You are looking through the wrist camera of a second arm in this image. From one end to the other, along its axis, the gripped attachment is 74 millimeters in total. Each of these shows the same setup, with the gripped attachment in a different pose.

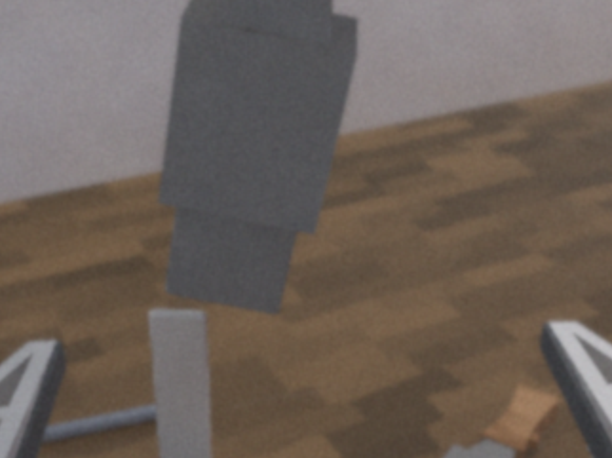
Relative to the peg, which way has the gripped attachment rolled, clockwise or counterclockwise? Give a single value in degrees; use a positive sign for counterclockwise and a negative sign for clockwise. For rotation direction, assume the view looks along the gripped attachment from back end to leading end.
-1

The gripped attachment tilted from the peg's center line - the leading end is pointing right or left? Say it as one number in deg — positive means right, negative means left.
-10

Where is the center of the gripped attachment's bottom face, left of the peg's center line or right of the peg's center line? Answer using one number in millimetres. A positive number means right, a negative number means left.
6.5

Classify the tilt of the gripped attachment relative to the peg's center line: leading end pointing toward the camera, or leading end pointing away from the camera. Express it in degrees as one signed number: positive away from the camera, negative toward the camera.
2

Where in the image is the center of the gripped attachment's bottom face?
(225, 287)

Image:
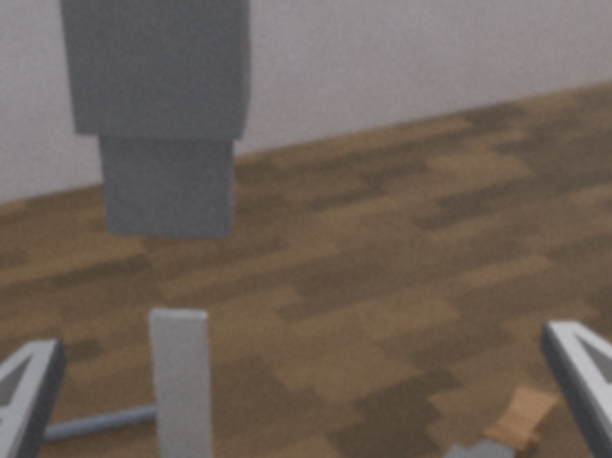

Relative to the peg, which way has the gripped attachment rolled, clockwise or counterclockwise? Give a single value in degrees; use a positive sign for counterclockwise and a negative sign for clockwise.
0

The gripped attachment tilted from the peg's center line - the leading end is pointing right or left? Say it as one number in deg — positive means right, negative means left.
0

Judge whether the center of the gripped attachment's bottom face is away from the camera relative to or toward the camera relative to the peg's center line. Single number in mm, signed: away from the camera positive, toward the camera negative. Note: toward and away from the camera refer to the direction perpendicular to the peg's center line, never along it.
0.0

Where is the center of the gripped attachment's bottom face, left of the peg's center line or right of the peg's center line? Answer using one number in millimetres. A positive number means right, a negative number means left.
0.0

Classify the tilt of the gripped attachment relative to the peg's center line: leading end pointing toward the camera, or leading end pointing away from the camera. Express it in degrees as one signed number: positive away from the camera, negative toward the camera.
0

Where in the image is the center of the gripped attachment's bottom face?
(172, 220)
